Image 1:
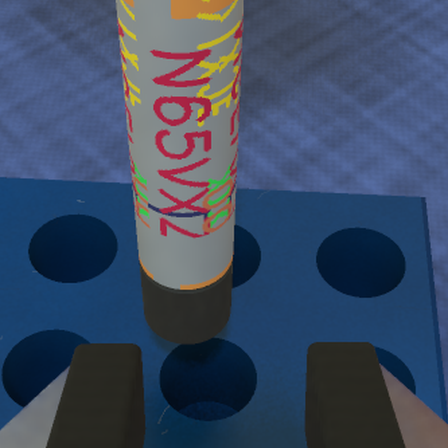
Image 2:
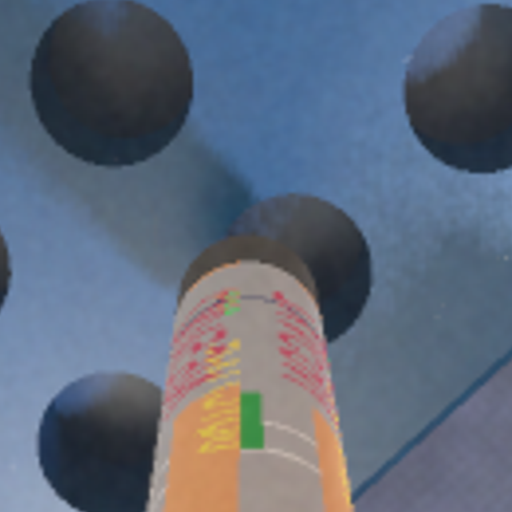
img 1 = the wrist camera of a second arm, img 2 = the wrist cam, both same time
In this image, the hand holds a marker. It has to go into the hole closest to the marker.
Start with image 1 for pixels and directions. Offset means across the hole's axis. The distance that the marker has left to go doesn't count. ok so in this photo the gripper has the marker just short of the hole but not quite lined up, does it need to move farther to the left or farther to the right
farther to the right
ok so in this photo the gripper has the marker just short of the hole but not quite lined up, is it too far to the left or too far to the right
too far to the left
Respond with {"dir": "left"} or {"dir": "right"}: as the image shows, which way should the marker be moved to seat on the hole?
{"dir": "right"}
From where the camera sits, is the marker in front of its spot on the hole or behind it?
behind
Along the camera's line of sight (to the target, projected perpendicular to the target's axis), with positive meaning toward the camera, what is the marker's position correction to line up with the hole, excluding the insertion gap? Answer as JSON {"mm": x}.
{"mm": 3}
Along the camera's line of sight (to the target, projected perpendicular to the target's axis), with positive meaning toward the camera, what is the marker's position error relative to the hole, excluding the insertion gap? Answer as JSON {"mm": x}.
{"mm": -3}
